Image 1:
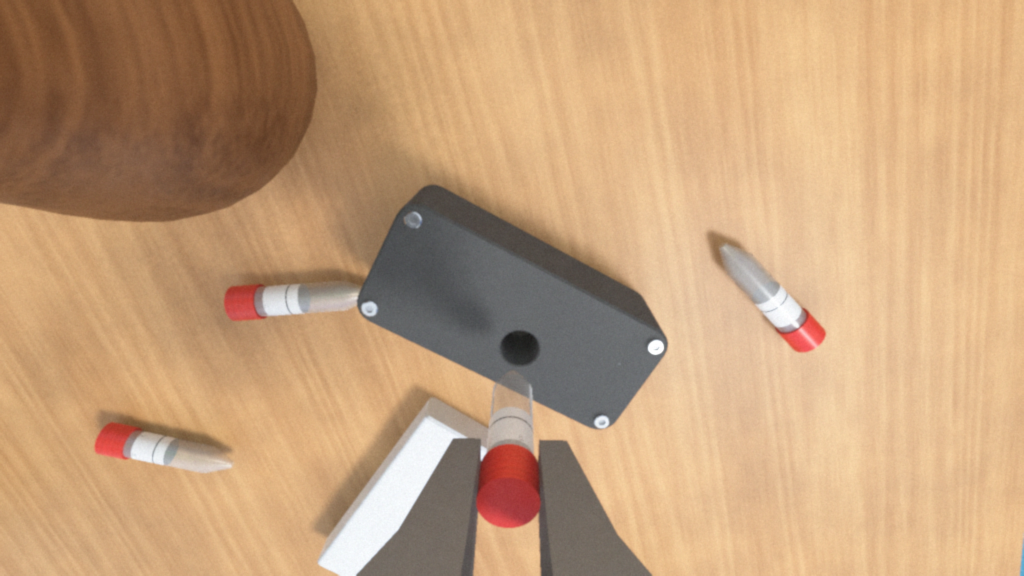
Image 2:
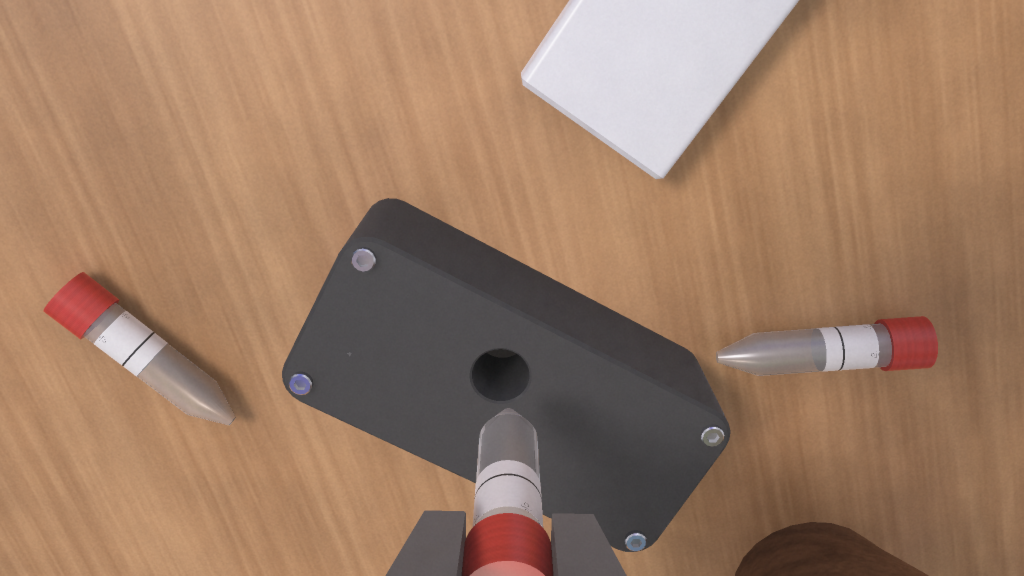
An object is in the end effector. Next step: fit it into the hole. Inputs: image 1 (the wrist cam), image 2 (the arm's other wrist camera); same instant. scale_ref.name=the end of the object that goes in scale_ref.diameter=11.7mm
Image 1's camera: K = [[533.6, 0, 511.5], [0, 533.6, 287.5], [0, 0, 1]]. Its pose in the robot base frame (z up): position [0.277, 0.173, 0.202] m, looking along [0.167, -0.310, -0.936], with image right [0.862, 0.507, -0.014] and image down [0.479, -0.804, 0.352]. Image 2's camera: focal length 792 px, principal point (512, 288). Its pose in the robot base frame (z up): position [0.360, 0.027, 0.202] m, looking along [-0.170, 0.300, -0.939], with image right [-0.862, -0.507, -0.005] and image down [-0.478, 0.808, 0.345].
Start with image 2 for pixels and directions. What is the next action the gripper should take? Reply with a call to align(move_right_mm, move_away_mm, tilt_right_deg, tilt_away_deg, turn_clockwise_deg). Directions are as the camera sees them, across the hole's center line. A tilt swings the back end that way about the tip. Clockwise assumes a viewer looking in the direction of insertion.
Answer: align(-2.0, 0.0, 0, 0, 0)
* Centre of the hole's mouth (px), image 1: (519, 348)
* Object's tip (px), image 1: (513, 373)
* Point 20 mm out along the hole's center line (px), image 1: (519, 378)
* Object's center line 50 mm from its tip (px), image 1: (508, 485)
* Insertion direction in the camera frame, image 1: [0.01, -0.35, 0.94]
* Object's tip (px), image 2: (508, 414)
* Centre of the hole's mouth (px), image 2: (500, 376)
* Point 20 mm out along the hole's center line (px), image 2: (498, 419)
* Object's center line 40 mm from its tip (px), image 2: (507, 533)
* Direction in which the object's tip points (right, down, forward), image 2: [0.00, -0.34, 0.94]
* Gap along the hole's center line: 18 mm
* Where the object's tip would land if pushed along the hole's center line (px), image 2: (509, 376)
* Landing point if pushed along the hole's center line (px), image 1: (513, 348)

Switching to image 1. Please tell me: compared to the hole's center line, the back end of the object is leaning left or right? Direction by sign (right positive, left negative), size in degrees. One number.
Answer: 0

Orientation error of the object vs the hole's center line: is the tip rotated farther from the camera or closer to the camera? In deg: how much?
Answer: 0°
